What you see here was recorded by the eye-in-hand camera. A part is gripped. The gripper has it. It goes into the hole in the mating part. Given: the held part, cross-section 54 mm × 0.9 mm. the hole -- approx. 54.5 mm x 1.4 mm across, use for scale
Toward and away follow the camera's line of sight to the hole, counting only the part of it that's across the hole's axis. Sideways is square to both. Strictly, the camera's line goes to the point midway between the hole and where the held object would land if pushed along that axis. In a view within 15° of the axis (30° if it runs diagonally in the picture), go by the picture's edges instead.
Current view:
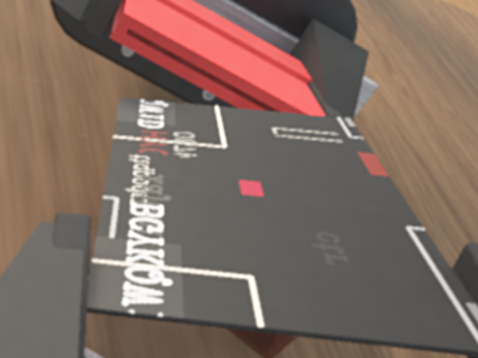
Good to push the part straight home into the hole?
Not yet. Twist the part 23.8 degrees clockwise, as seen from its tail end. Shift the part 0.7 mm left and 3.3 mm closer to the camera. Then push it straight in.
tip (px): [233, 109]
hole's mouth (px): [223, 83]
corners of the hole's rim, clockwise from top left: [132, 30], [313, 129], [309, 134], [129, 35]
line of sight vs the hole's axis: 18.5 degrees
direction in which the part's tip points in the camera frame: [0.11, -0.49, 0.86]
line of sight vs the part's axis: 20.2 degrees
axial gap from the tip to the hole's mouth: 10.7 mm
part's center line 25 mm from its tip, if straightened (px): [244, 150]
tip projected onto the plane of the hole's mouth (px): [229, 94]
